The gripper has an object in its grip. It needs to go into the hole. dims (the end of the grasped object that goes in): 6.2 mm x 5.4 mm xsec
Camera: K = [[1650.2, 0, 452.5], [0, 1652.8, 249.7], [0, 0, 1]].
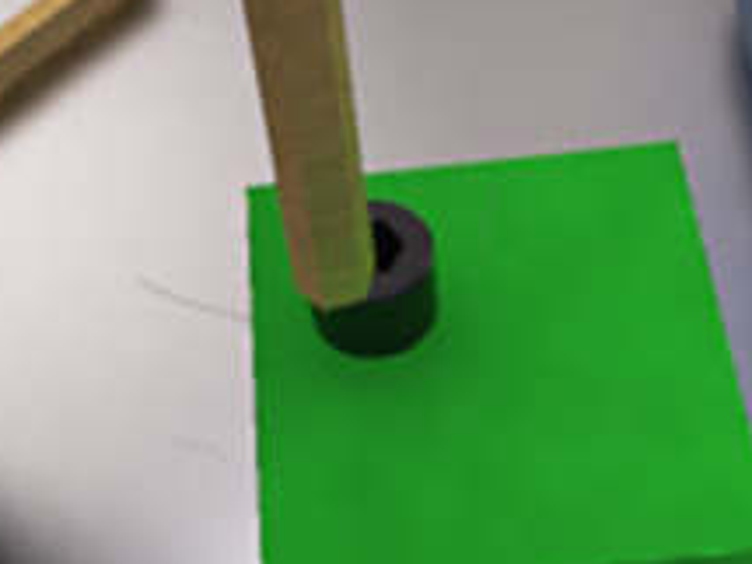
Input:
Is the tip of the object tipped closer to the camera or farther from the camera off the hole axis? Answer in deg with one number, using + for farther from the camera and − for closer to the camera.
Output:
0

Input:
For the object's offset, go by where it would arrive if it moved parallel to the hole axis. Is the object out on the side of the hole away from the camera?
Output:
No

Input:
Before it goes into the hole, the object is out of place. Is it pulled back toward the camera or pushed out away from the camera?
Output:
Pulled back

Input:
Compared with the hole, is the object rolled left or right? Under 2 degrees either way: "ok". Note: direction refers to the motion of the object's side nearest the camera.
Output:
right
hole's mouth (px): (367, 247)
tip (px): (335, 280)
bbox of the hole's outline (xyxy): [330, 219, 404, 276]
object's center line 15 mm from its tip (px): (315, 146)
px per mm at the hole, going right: 11.9
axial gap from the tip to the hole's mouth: 10 mm
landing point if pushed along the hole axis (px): (347, 357)
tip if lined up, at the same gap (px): (357, 167)
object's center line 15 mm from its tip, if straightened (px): (314, 147)
